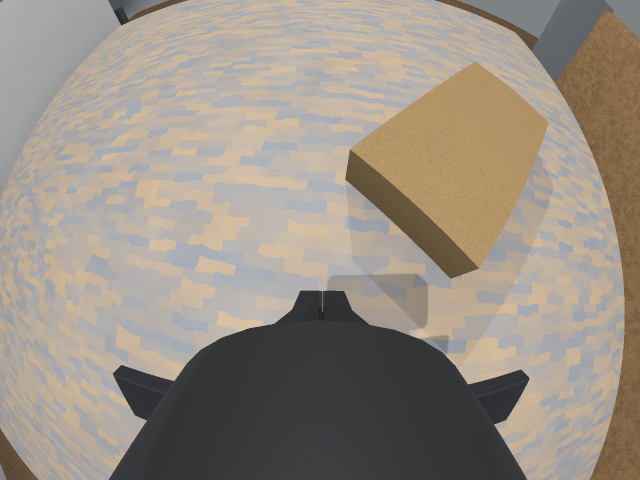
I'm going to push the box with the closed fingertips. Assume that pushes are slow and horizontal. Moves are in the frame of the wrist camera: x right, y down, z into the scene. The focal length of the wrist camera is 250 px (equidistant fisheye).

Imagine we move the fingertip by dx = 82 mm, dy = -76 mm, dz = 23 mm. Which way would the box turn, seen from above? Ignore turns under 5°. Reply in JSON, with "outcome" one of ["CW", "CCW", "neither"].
{"outcome": "neither"}

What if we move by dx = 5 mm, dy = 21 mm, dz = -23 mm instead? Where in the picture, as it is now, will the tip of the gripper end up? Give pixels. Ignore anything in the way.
(333, 357)

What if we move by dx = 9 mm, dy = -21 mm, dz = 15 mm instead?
(337, 263)
